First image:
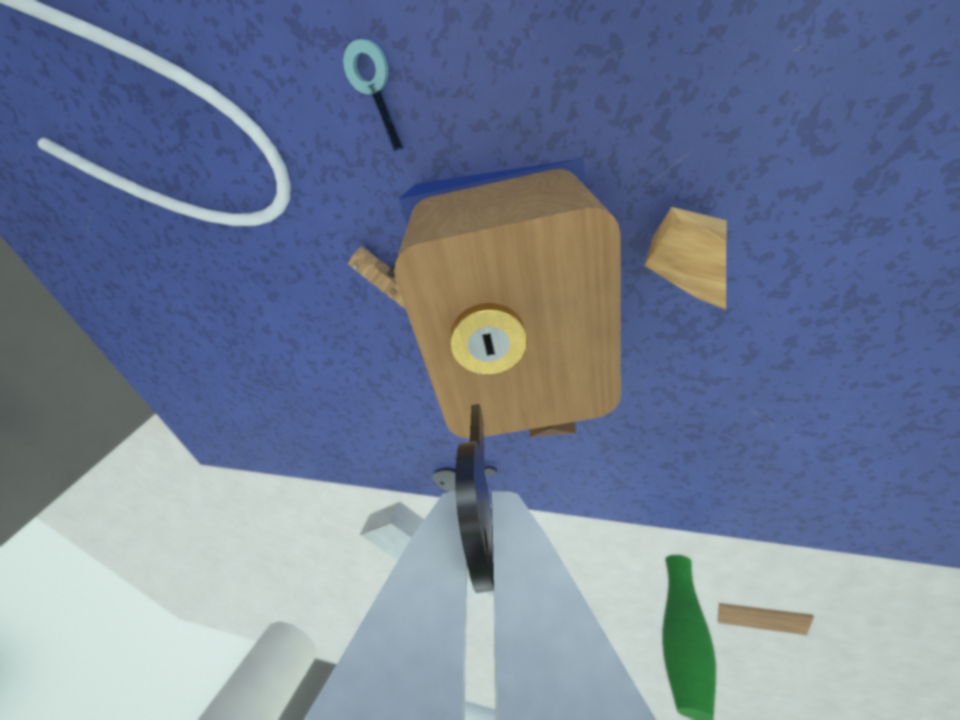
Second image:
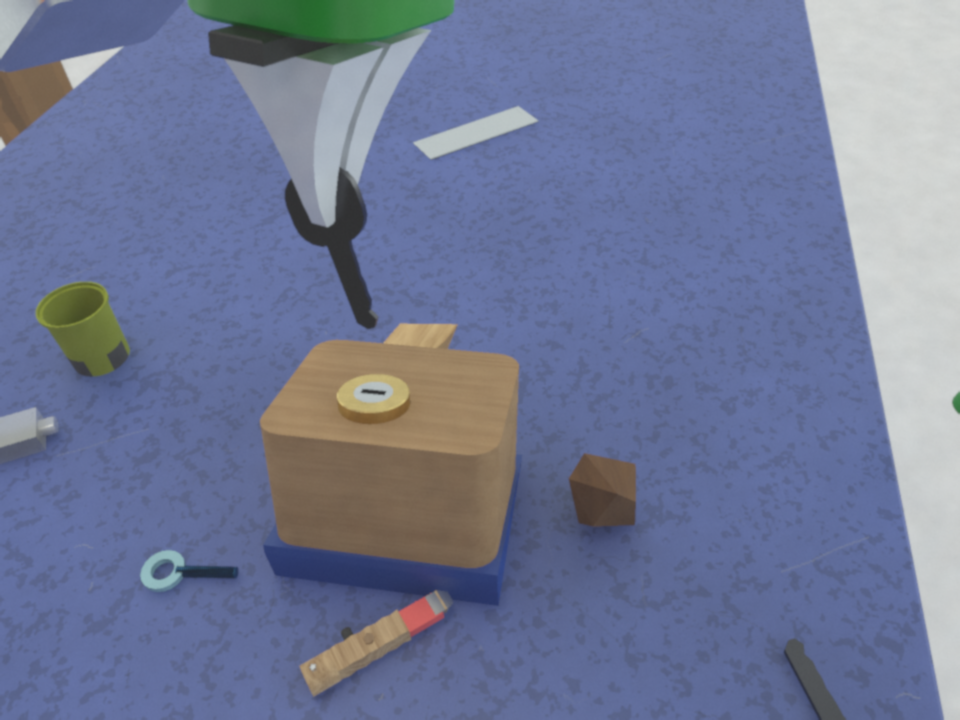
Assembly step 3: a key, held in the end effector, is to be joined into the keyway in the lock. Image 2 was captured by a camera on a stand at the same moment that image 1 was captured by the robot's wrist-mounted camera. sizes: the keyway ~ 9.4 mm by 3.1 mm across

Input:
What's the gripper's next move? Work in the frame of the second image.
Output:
Swing the key's back end 16.0 deg right and 7.2 deg to the near side, pivoting on its leading end. Move the key 1 mm left and 6 mm to the far side. Then slide it straight in.
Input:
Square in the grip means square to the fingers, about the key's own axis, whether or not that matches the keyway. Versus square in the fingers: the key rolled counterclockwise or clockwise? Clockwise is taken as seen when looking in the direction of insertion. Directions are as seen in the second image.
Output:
Counterclockwise
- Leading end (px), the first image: (478, 413)
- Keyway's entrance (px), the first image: (488, 344)
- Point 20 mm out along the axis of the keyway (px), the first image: (492, 380)
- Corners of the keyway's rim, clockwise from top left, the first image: (481, 334), (490, 332), (495, 354), (486, 356)
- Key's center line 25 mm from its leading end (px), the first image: (477, 459)
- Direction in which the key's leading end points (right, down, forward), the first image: [0.00, -0.32, 0.95]
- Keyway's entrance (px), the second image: (373, 392)
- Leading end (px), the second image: (372, 327)
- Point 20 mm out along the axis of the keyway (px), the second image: (370, 345)
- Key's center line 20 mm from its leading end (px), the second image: (352, 274)
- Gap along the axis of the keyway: 30 mm
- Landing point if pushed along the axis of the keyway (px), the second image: (377, 400)
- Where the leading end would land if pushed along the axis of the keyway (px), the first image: (475, 354)
